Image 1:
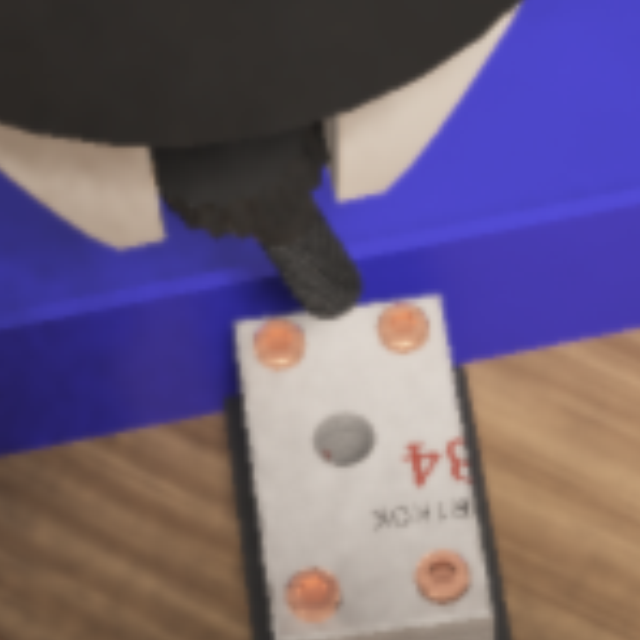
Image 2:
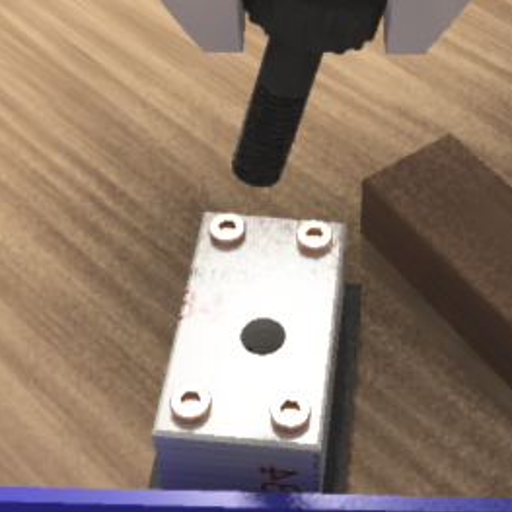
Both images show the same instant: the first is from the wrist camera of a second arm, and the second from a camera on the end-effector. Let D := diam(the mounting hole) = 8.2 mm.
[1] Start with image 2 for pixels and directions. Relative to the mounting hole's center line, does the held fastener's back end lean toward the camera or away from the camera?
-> Away
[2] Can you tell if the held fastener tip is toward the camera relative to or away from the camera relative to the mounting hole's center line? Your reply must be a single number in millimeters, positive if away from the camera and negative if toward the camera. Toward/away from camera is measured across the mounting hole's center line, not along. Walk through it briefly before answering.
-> Image 2: tip at (256, 170), mounting hole at (263, 336)
Image 1: tip at (331, 291), mounting hole at (343, 439)
Let g be the gap along the axis, d the offset away from image 2's camera, and s the offset to the right in image 2
s ≈ 0.2 mm
In image 2 it looks 24.7 mm out along the axis: 0.57 g + 0.82 d = 24.7
In image 1 it looks 16.9 mm out along the axis: 0.53 g - 0.83 d - 0.17 s = 16.9
Solving: g = 37.9 mm, d = 3.8 mm
Final answer: 3.8
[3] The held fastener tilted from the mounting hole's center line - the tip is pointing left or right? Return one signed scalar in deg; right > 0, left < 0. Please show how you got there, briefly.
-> Tip at (256, 170)
30 mm back along its center line: (307, 10)
If it were straight, that would be at (248, 10)
The difference has a component of 59.4 px right
At about 7.64 px/mm, that's 59.4 / 7.64 = 7.8 mm
Its back end leans asin(7.8 / 30) = 15° that way, so its tip points left
Final answer: -15
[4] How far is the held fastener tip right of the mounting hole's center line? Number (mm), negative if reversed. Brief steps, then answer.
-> Tip at (256, 170), mounting hole at (263, 336)
Gap along the axis ≈ 37.9 mm
Pushed straight in, it lands at (263, 319)
Its miss has a component of 1.0 px right
Scale that way ≈ 5.75 px/mm
Offset = 1.0 / 5.75 = 0.2 mm
Final answer: 0.2
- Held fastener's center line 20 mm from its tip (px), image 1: (276, 205)
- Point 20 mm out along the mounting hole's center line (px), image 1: (333, 352)
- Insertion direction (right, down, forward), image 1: [0.02, 0.43, 0.90]
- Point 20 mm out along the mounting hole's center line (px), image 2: (259, 263)
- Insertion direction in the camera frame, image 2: [-0.02, 0.69, 0.72]
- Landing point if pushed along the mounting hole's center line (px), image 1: (350, 462)
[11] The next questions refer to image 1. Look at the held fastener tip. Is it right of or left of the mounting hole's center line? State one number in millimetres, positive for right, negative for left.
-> 0.6
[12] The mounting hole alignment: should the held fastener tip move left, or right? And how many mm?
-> Left, 0.6 mm
